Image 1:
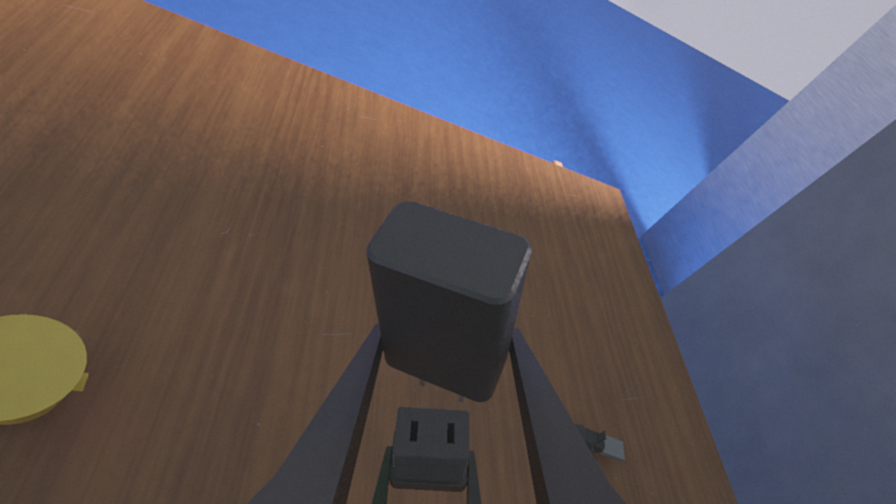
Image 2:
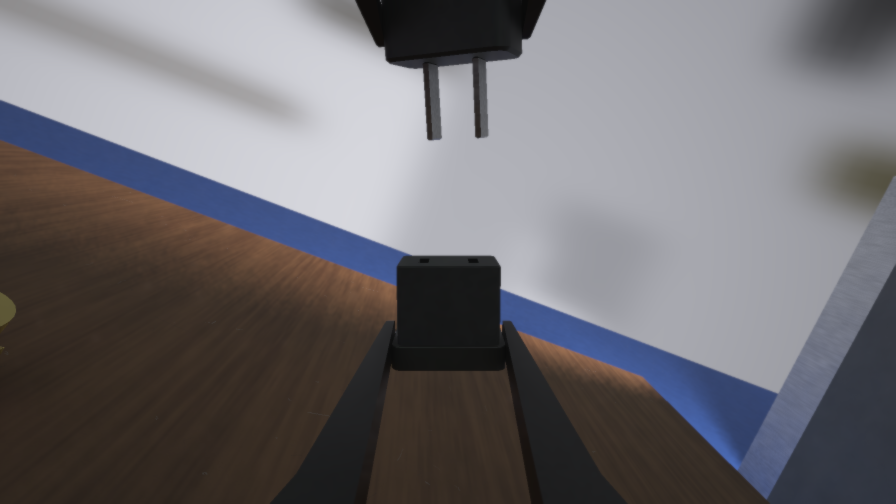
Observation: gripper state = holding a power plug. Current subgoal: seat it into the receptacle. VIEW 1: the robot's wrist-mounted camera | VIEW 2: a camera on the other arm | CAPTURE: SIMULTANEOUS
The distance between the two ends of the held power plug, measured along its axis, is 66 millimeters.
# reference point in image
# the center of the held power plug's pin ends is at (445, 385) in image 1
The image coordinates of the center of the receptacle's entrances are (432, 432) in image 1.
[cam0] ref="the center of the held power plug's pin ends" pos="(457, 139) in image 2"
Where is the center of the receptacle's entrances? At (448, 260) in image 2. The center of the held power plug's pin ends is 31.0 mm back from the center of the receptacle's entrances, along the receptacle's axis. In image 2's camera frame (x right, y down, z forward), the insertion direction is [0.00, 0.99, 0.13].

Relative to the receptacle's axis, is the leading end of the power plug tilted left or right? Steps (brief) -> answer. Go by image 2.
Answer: Leading end at (457, 139)
30 mm back along its center line: (452, 11)
If it were straight, that would be at (458, 14)
The difference has a component of 6.3 px left
At about 4.13 px/mm, that's 6.3 / 4.13 = 1.5 mm
Its tail end leans asin(1.5 / 30) = 3° that way, so its leading end points right
Final answer: Right
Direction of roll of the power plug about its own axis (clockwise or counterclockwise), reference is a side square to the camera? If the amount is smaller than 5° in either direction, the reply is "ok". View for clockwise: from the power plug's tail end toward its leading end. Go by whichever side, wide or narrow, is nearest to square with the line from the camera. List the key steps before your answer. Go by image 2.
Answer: Across its leading end, its midline runs from (432, 140) to (484, 137)
Square to the camera, that would run from (429, 140) to (486, 137)
So it's rolled about 20° clockwise
Final answer: Clockwise
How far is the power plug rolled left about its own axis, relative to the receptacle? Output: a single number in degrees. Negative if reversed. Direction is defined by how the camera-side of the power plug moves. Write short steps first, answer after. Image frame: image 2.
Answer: Across its leading end, its midline runs from (432, 140) to (484, 137)
Matched to the receptacle, that would run from (429, 140) to (486, 137)
So it's rolled about 21° left
Final answer: 21
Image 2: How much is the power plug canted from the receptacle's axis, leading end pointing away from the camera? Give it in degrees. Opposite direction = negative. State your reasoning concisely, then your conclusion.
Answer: If it were straight, the power plug would be seen about 95° from end-on
It's seen about 89° from end-on
Its tail end leans 95 - 89 = 6° toward the camera, so its leading end points away from the camera
Final answer: 6
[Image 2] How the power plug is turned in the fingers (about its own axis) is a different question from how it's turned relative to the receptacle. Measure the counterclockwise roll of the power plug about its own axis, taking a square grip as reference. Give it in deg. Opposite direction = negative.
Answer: -21
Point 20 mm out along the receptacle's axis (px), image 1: (435, 404)
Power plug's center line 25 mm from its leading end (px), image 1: (446, 345)
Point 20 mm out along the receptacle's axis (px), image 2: (448, 182)
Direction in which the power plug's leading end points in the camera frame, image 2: [0.05, 0.97, 0.22]
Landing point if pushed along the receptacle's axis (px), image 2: (457, 260)
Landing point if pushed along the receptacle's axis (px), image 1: (439, 430)
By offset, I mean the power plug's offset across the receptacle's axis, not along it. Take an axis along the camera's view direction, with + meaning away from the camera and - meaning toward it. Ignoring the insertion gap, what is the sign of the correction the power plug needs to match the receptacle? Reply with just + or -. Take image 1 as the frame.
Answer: -
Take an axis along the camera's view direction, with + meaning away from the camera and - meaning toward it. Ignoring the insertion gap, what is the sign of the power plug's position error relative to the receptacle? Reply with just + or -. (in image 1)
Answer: +
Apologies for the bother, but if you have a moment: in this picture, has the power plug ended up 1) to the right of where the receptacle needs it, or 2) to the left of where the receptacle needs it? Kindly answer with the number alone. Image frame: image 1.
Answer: 1
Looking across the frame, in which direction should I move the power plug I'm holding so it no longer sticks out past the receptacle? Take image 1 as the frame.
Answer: To the left.
